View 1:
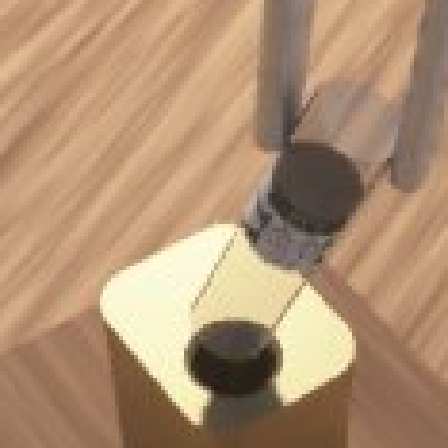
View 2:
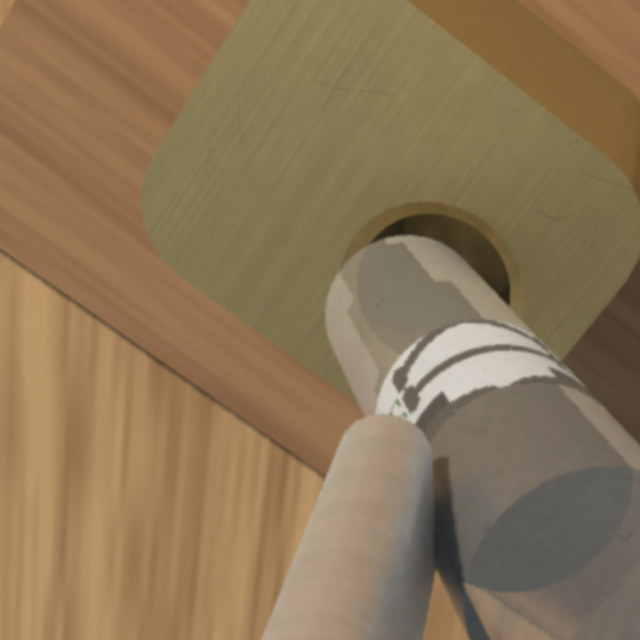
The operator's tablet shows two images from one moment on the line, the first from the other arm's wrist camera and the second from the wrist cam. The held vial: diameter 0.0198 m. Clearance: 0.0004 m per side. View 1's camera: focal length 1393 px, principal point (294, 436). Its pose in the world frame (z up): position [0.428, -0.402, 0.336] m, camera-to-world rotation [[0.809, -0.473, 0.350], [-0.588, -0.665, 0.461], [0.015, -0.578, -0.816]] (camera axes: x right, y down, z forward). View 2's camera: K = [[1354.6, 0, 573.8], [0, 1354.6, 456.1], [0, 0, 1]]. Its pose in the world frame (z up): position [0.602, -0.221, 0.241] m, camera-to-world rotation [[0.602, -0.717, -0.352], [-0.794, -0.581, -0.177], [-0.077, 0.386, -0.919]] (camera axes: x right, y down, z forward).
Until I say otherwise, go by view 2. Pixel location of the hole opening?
(430, 294)
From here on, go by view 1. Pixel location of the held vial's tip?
(227, 326)
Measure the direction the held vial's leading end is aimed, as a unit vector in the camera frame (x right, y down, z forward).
[-0.37, 0.45, 0.81]
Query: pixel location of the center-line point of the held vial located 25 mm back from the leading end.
(264, 267)
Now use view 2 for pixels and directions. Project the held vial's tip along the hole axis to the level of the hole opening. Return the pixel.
(419, 289)
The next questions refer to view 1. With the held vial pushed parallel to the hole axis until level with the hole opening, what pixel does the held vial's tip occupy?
(228, 353)
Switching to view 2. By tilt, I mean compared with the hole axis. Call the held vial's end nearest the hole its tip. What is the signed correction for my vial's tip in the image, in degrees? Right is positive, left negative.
22°
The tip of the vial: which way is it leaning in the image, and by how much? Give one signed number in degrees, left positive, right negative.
22°
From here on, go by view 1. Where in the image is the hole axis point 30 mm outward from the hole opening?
(230, 273)
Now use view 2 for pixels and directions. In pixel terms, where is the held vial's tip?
(404, 312)
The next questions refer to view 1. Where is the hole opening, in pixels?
(233, 357)
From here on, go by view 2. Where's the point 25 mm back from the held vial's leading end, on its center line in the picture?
(446, 374)
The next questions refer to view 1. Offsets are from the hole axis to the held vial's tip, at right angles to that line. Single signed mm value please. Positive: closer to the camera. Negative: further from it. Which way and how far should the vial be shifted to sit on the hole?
1.1
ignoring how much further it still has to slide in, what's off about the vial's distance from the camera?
it's too far
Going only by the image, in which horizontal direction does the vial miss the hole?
Leftward
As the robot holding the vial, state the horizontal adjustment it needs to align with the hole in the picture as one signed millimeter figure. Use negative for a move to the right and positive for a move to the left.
-1.2 mm
